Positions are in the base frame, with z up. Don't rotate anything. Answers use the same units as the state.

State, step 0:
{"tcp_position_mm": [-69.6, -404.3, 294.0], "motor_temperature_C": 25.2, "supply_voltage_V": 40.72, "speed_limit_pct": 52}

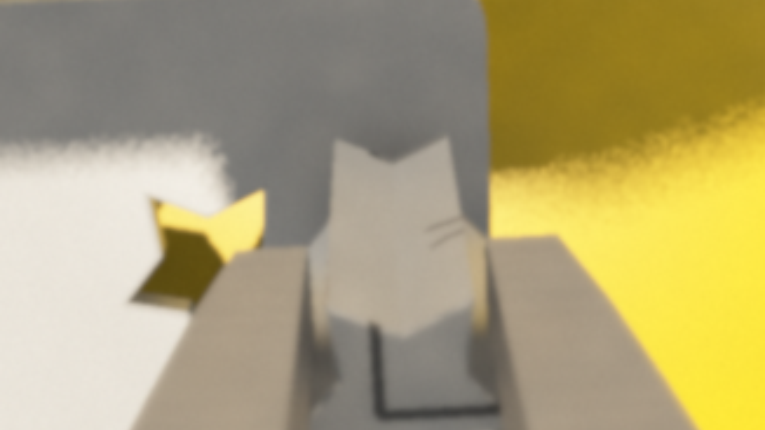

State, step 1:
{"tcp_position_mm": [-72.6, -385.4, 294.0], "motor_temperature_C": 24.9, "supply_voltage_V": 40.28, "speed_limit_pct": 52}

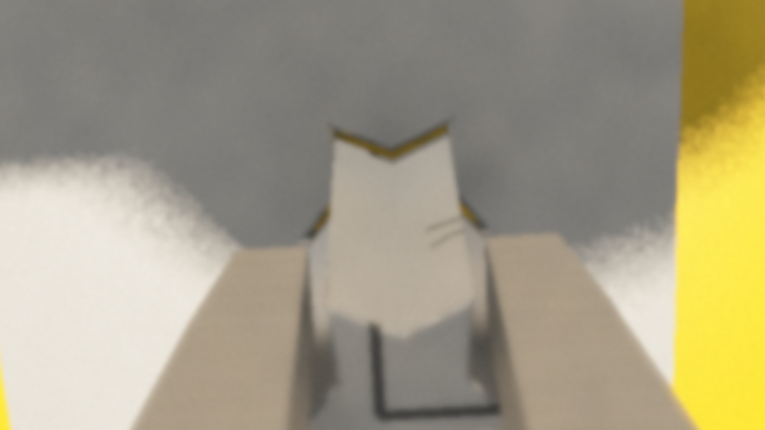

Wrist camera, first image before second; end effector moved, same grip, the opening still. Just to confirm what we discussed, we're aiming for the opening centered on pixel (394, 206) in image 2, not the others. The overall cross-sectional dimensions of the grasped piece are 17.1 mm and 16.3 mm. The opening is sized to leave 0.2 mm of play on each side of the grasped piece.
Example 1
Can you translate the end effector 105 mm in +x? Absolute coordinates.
[32.4, -385.4, 294.0]
